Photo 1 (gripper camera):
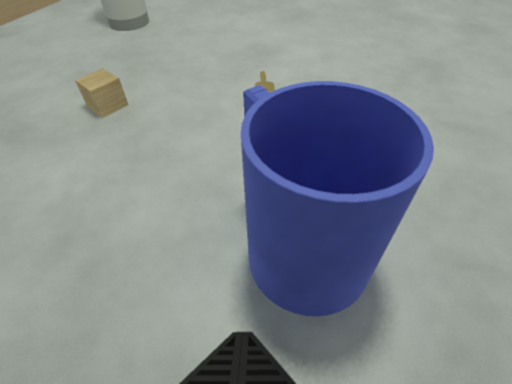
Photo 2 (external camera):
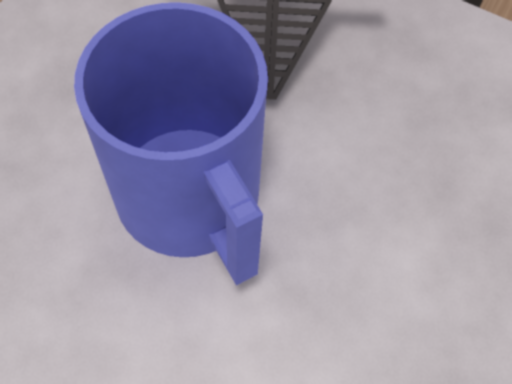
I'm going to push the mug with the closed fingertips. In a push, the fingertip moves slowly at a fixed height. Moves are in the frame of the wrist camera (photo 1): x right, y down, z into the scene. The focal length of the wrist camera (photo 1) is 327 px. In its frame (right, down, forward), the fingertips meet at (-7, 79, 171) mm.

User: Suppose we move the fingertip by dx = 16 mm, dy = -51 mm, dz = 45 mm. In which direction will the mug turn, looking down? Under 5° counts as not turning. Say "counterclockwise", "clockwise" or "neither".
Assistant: clockwise

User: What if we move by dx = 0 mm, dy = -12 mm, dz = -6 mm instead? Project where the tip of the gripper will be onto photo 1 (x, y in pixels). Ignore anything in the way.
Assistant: (242, 324)
